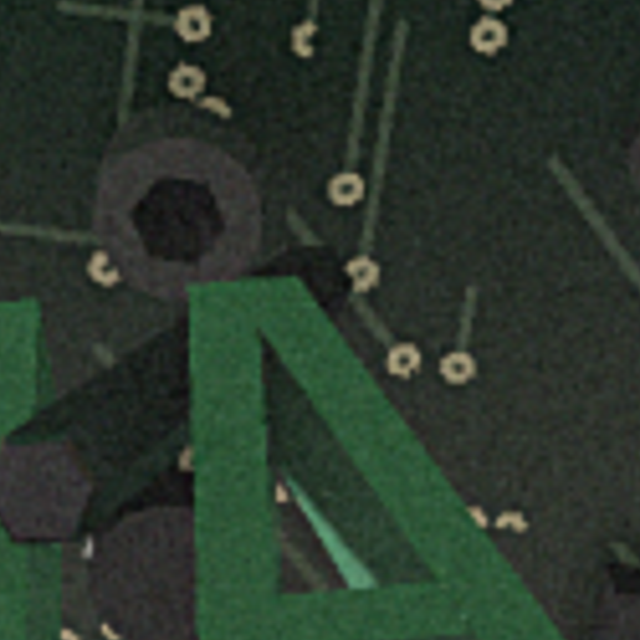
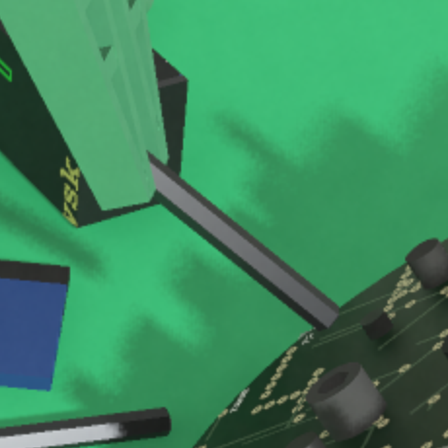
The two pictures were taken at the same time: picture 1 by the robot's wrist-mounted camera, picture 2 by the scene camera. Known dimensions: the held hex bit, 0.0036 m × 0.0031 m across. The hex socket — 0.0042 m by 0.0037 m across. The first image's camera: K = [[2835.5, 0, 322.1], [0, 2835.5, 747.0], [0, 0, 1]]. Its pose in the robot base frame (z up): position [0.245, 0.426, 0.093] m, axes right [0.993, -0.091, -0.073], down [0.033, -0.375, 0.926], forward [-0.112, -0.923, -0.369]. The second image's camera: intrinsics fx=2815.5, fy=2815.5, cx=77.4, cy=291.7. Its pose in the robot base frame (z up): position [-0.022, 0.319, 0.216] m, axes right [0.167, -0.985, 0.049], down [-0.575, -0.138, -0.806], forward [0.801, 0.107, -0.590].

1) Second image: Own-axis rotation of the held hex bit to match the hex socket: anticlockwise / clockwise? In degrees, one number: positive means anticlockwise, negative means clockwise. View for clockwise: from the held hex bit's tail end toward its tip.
-13
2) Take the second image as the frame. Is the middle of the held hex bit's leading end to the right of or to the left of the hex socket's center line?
right
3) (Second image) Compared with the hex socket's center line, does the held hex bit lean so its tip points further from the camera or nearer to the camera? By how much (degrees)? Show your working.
If it were straight, the held hex bit would be seen about 71° from end-on
It's seen about 65° from end-on
Its tail end leans 71 - 65 = 6° nearer to the camera, so its tip points further from the camera
Answer: further, 6°
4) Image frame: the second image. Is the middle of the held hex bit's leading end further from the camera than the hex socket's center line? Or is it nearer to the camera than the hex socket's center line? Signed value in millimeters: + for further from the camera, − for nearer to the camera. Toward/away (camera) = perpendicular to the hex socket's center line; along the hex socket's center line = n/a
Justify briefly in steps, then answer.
The second image: tip at (329, 319), hex socket at (332, 382)
The first image: tip at (314, 283), hex socket at (178, 220)
Let g be the gap along the axis, d the offset away from the second image's camera, and s the offset to the right in the second image
s ≈ 3.6 mm
In the second image it looks 6.0 mm out along the axis: 0.94 g + 0.35 d = 6.0
In the first image it looks 5.8 mm across the axis (right is positive): 0.86 d + 0.5 s = 5.8
Solving: g = 4.7 mm, d = 4.7 mm
Answer: 4.7
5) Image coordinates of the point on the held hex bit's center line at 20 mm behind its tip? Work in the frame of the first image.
(205, 365)
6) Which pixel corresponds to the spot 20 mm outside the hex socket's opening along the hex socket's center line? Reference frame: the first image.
(169, 392)
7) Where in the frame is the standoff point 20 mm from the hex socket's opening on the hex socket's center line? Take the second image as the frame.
(234, 238)
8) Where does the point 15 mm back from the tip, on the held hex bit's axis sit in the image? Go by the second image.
(232, 240)
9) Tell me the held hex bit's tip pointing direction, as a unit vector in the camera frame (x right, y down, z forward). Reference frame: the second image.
[0.74, 0.58, 0.35]
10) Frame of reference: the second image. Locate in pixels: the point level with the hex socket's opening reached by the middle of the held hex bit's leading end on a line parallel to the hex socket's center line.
(352, 352)
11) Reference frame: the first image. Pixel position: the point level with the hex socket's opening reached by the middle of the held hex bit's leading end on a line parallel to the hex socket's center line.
(311, 247)
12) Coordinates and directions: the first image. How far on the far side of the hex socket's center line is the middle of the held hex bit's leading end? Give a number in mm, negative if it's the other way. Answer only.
1.3
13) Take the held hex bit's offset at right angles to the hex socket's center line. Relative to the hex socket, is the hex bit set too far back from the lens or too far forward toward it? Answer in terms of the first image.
Too far back from the lens, 1.3 mm.
